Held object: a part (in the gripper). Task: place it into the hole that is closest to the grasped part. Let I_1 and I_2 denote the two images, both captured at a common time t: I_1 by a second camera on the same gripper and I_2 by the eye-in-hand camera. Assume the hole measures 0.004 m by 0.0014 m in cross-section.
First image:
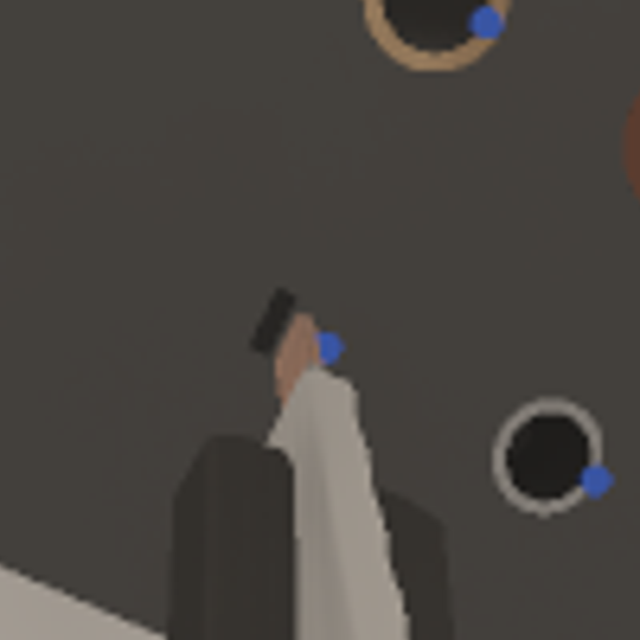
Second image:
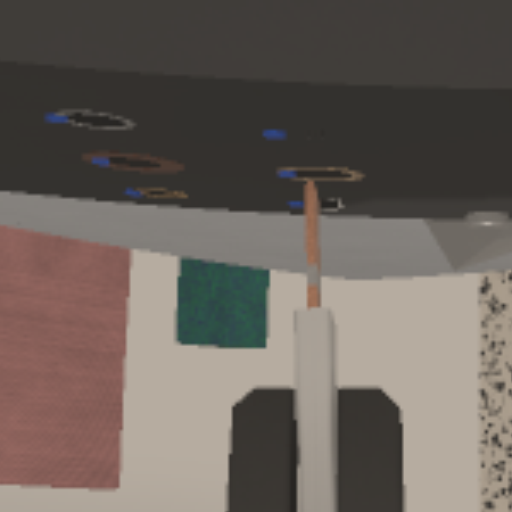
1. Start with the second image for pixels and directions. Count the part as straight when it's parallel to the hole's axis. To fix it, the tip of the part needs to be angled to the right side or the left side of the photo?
It needs to be angled to the right side.
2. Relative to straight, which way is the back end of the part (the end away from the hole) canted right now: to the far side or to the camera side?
Camera side
